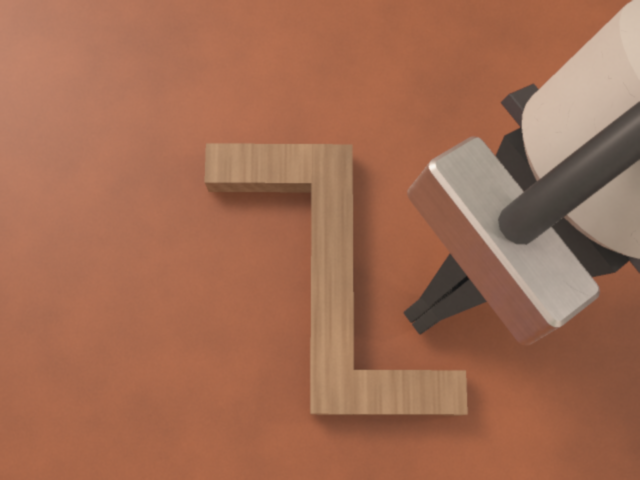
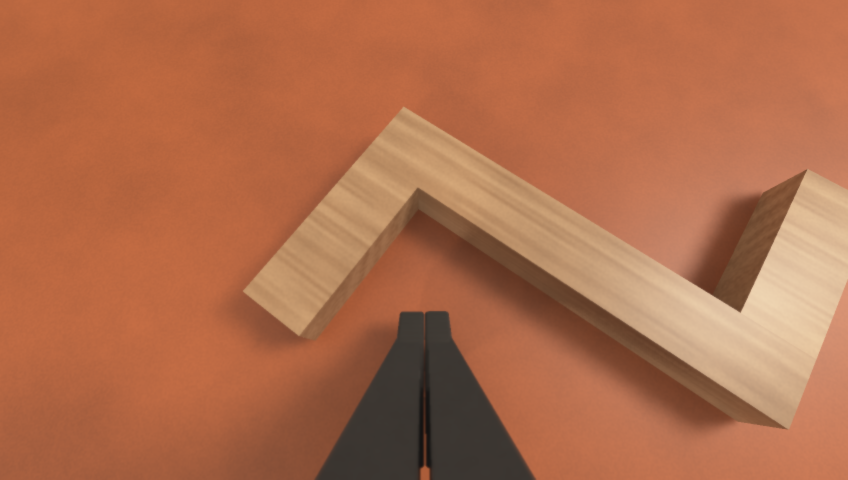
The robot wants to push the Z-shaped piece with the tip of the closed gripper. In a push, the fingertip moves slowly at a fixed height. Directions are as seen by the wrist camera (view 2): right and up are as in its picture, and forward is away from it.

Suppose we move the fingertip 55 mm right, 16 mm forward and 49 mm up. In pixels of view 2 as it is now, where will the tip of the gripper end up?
[596, 175]

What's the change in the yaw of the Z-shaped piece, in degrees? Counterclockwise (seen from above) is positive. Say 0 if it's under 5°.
-25
